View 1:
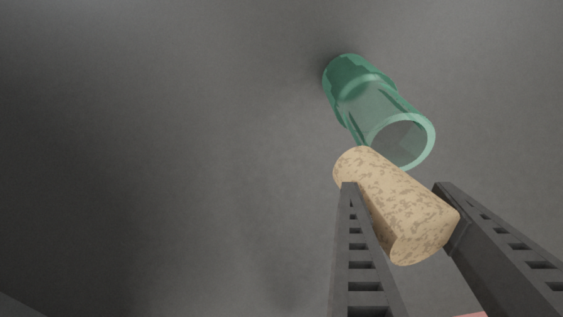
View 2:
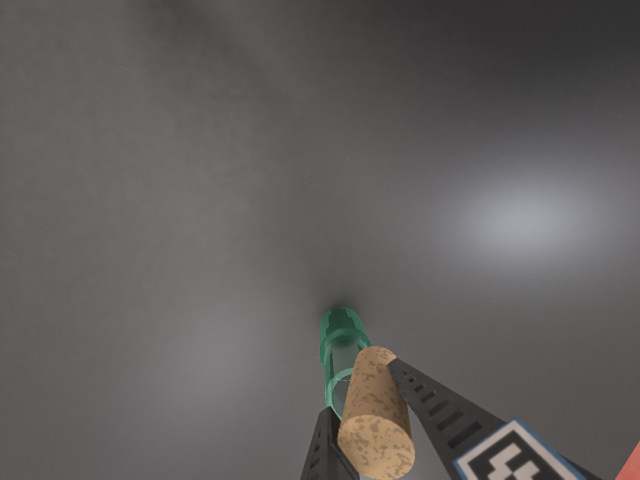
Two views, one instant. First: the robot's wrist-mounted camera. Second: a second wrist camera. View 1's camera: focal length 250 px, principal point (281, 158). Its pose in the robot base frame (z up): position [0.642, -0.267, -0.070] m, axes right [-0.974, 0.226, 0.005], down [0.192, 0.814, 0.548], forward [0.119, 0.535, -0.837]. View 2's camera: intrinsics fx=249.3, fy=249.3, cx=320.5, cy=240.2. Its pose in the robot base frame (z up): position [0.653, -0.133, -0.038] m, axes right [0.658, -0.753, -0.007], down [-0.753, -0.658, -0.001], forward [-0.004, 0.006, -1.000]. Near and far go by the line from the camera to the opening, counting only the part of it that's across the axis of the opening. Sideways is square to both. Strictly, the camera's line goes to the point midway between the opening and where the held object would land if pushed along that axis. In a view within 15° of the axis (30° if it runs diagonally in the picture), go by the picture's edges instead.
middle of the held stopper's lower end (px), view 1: (354, 167)
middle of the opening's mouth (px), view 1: (398, 145)
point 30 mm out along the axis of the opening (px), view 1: (432, 189)
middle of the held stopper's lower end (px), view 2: (377, 366)
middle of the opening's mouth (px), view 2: (355, 398)
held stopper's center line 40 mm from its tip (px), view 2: (375, 441)
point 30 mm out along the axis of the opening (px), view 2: (365, 445)
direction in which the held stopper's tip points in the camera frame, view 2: [0.24, -0.18, 0.96]
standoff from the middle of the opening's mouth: 4.0 mm
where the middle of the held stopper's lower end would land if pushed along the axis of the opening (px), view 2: (375, 362)
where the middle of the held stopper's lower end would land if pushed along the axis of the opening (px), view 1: (352, 162)

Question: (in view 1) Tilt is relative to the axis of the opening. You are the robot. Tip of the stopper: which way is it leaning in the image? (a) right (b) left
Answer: b

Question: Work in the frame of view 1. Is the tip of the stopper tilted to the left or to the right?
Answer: The tip is tilted to the left.

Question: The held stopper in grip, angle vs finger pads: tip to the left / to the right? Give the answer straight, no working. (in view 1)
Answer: left
